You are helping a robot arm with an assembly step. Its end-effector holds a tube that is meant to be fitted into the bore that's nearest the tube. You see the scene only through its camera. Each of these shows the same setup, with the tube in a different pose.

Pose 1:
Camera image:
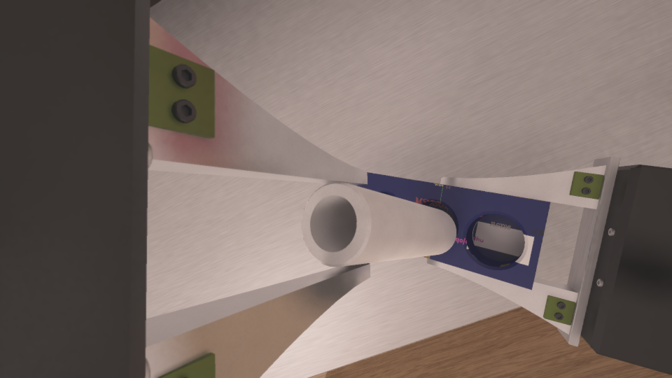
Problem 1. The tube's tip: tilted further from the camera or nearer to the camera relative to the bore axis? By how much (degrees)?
2° further
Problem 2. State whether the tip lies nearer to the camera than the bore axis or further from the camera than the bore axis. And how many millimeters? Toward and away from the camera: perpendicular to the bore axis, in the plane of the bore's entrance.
0.5 mm nearer
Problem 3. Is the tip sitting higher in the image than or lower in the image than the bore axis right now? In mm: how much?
5.0 mm lower
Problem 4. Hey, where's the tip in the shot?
[432, 231]
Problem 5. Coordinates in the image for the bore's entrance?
[431, 225]

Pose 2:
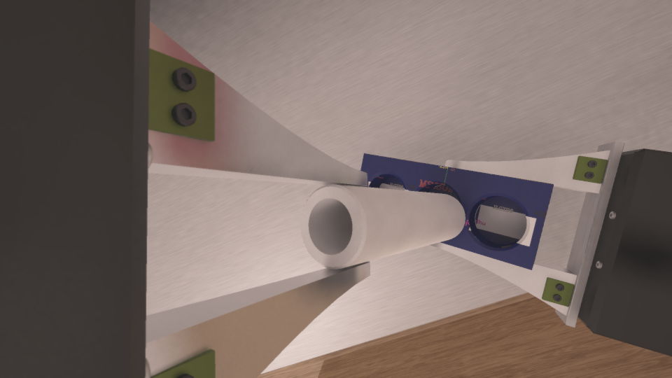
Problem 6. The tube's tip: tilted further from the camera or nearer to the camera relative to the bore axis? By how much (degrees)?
3° nearer
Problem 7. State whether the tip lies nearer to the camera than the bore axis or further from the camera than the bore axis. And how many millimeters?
6.2 mm nearer
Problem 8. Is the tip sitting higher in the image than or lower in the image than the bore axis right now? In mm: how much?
8.2 mm lower
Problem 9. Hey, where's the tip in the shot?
[441, 216]
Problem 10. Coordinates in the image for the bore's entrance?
[434, 207]

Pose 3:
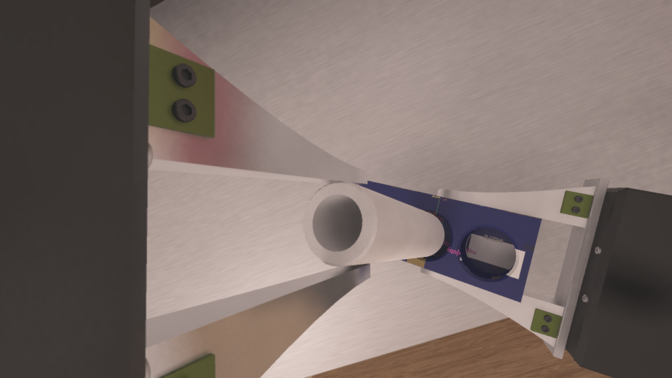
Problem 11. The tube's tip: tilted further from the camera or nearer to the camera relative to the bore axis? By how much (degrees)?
5° further
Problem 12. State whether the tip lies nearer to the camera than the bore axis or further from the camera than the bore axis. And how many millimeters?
1.5 mm further
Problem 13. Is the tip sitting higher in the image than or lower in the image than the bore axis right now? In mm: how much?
1.9 mm higher
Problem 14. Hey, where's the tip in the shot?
[421, 233]
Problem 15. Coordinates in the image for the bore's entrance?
[426, 235]

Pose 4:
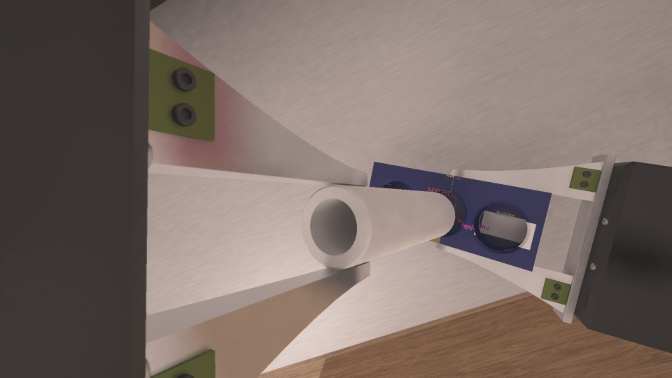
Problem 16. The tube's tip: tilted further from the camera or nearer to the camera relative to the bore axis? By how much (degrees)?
0°
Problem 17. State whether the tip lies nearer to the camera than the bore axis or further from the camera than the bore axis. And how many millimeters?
0.0 mm
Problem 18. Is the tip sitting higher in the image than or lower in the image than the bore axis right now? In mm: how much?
0.7 mm lower
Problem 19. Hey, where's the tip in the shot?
[431, 214]
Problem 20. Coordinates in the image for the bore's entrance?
[441, 212]

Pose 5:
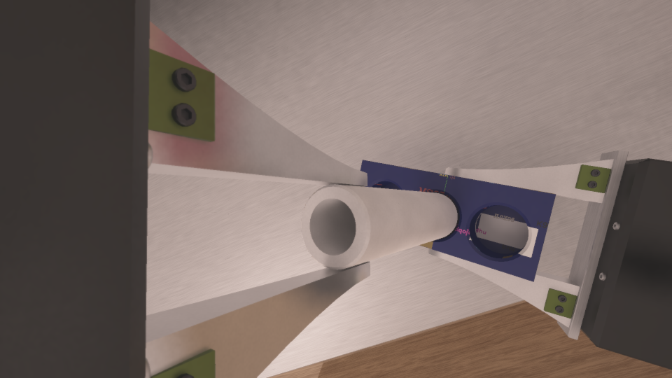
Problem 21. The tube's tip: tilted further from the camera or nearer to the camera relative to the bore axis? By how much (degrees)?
0°
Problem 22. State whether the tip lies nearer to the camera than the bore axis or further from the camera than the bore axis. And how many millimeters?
0.0 mm
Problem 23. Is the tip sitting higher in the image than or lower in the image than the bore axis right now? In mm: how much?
0.0 mm
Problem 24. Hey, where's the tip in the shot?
[433, 215]
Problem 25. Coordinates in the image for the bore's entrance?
[434, 215]

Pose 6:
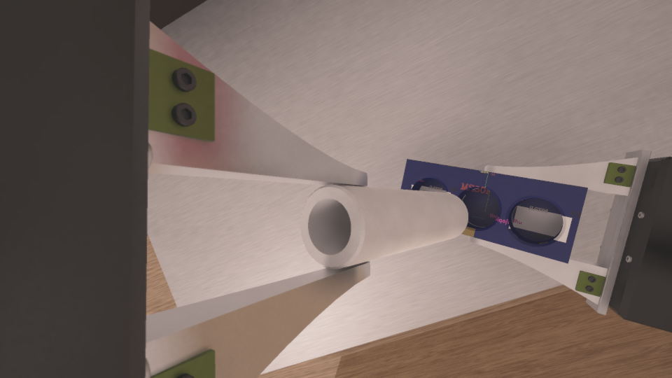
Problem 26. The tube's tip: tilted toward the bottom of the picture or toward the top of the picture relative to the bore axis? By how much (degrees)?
0°
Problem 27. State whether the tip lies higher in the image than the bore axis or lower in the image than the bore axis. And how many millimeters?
5.7 mm lower
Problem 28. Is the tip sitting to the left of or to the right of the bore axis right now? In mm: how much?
11.0 mm left
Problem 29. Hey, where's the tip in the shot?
[443, 215]
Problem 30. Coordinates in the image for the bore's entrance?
[475, 207]

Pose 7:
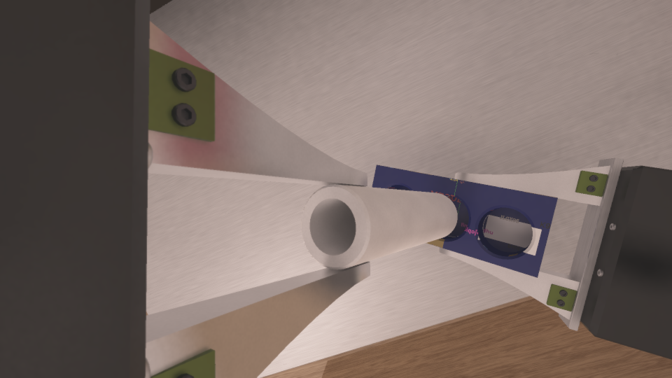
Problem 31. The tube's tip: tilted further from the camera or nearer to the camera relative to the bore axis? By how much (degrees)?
0°
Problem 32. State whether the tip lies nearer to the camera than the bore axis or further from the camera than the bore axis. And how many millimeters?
0.9 mm further
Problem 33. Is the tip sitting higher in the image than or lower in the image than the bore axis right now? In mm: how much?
2.2 mm higher
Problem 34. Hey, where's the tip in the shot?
[433, 215]
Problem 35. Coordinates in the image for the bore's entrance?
[444, 217]

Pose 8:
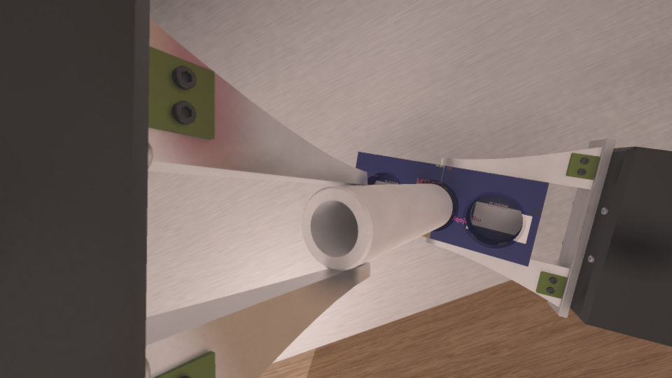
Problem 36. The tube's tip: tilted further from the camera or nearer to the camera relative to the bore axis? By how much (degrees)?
1° nearer
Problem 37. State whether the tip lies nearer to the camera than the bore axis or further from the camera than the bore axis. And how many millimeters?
0.4 mm further
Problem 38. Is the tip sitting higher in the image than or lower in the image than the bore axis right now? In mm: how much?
0.1 mm lower
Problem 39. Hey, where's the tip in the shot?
[428, 206]
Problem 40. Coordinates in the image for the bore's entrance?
[431, 205]
